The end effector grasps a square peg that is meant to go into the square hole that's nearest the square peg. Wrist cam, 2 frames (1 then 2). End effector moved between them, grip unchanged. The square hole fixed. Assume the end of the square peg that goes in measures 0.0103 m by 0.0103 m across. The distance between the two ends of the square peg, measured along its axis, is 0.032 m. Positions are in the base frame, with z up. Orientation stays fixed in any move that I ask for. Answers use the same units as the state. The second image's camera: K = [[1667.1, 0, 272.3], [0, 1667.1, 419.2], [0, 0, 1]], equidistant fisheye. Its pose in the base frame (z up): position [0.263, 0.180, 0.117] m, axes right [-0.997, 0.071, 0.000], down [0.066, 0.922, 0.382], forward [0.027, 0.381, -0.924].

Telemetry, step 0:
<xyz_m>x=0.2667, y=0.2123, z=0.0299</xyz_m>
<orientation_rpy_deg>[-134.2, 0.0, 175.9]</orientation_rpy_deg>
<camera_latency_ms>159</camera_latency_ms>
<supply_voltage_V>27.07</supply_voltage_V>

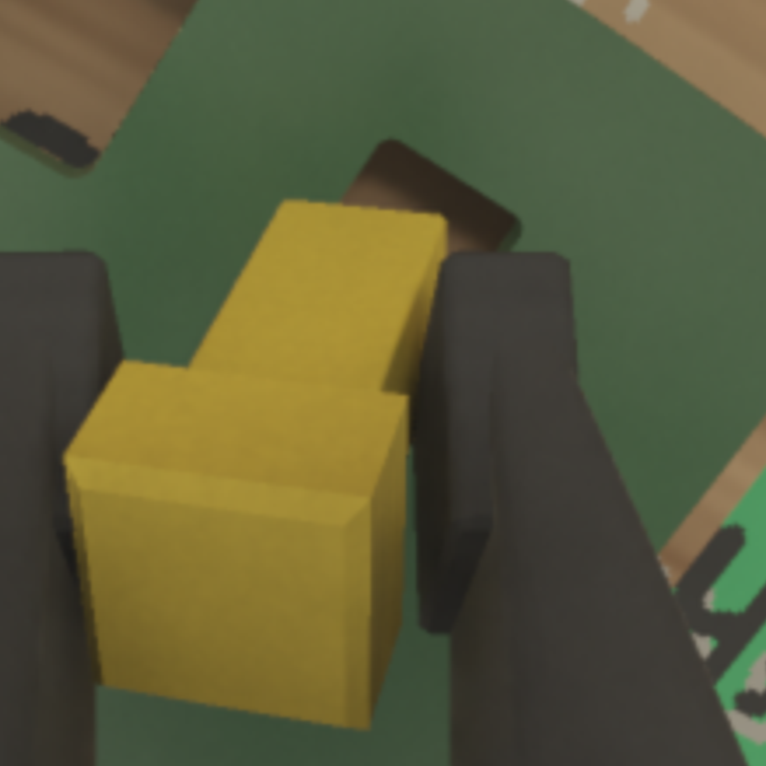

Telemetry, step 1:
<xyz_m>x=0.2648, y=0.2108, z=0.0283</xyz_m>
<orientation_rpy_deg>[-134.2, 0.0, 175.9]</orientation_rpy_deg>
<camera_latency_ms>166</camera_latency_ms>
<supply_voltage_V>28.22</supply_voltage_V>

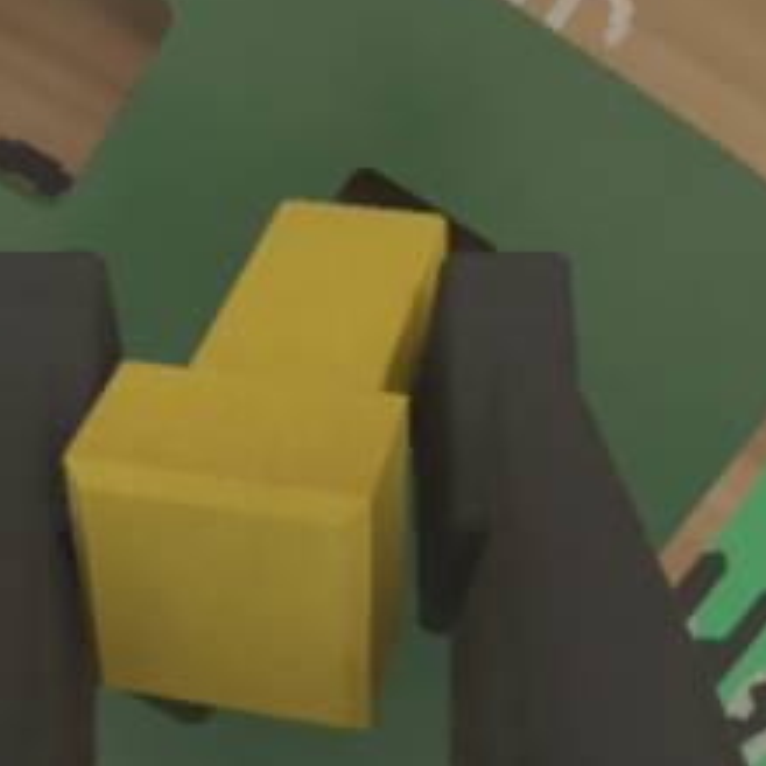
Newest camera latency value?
166 ms

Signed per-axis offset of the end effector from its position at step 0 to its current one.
x=-0.0019, y=-0.0015, z=-0.0016
